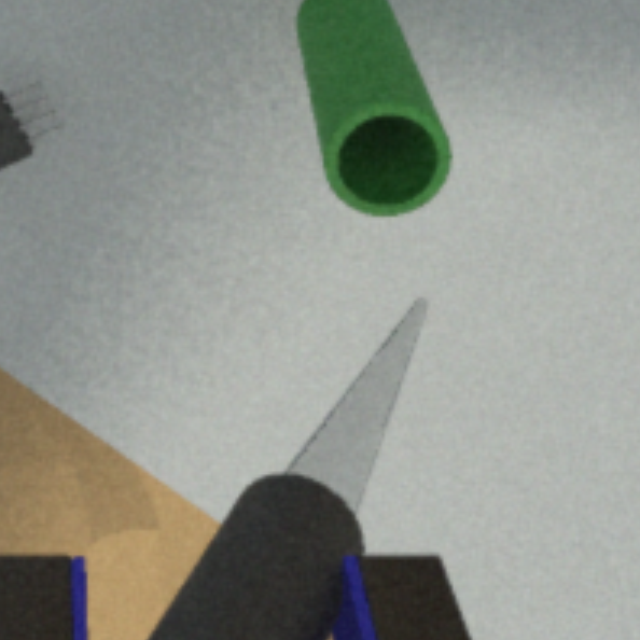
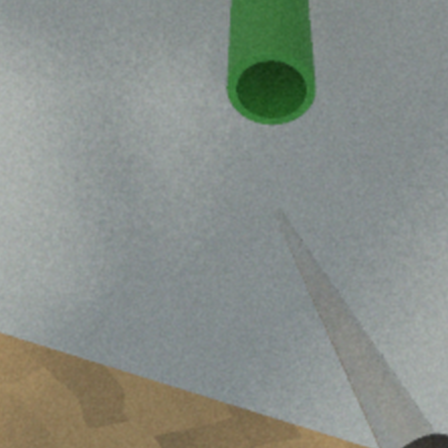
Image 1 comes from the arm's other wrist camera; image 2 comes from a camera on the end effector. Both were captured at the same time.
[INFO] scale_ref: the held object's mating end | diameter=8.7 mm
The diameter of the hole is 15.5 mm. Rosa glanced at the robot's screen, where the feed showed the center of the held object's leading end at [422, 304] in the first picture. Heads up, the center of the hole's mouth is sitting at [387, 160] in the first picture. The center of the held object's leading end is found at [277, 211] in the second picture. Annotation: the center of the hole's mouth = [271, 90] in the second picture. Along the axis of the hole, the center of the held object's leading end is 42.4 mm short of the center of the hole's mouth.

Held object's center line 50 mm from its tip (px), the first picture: [313, 504]
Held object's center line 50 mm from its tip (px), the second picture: [402, 431]
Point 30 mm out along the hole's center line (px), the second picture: [273, 176]
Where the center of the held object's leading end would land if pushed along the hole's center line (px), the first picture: [382, 170]
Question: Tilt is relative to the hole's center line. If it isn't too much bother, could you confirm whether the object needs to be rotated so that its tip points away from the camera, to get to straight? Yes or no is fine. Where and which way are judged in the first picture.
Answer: No
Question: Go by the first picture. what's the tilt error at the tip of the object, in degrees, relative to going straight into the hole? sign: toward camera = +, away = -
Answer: -11°
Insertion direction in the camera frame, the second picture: [-0.13, -0.67, 0.74]
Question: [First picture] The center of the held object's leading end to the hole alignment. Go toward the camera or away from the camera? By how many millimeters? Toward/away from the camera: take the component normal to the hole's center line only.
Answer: Toward, 1 mm
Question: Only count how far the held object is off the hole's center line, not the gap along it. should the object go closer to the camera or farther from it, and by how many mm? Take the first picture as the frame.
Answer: closer to the camera, 1 mm
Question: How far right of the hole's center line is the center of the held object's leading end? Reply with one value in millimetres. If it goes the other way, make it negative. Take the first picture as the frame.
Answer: -1
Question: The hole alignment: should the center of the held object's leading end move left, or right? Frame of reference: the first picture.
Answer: Right
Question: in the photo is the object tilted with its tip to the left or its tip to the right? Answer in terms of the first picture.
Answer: right
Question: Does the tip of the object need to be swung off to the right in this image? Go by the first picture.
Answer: No.
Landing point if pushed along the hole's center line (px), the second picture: [274, 84]
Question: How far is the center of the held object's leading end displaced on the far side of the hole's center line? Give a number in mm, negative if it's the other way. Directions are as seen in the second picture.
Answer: -2
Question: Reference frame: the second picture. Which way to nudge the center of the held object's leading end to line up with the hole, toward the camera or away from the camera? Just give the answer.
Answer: Away
